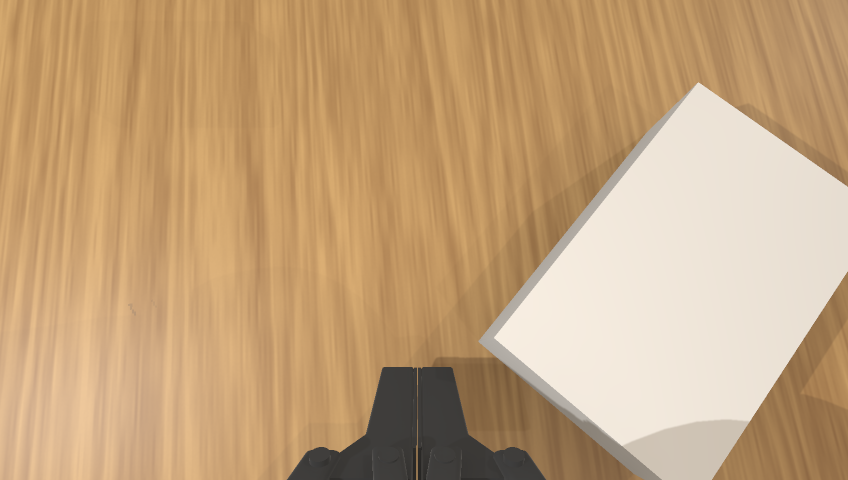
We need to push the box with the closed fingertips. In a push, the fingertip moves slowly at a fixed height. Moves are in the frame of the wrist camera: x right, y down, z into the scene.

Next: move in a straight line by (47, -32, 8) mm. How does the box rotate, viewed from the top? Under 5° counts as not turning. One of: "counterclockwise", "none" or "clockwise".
clockwise

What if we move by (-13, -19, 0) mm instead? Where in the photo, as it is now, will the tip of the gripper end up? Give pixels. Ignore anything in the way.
(375, 331)

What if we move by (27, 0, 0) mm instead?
(506, 395)

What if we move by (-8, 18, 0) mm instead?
(391, 454)

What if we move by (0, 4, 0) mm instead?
(417, 409)
